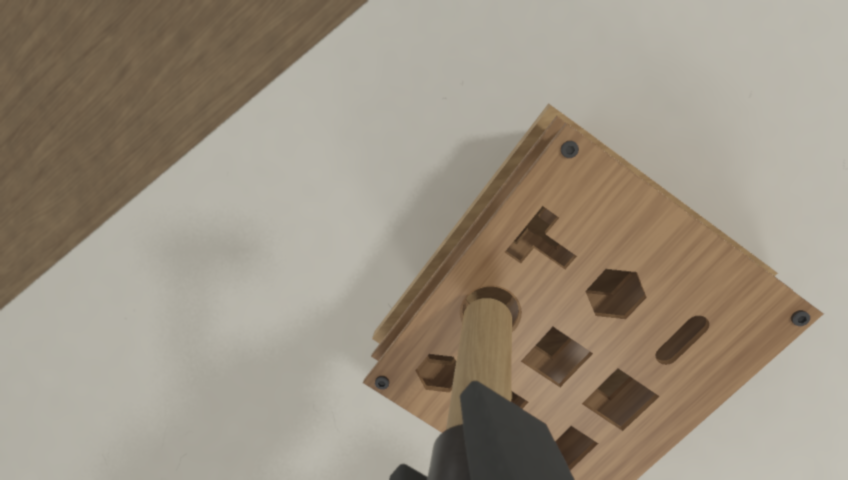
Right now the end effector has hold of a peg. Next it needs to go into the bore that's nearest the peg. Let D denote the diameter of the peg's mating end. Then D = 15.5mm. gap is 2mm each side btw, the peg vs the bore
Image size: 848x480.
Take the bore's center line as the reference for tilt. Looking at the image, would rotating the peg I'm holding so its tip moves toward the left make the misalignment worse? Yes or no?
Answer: No
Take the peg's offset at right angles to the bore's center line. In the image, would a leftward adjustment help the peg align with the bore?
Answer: No
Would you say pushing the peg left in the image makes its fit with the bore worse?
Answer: Yes
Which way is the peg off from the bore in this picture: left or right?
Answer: left
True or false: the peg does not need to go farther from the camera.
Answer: False
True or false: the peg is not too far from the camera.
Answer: True
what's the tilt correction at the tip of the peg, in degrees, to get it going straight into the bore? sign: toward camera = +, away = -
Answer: -5°
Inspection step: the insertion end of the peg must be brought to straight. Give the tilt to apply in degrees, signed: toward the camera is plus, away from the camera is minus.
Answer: -5°
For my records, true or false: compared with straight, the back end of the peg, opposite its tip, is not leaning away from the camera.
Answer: False
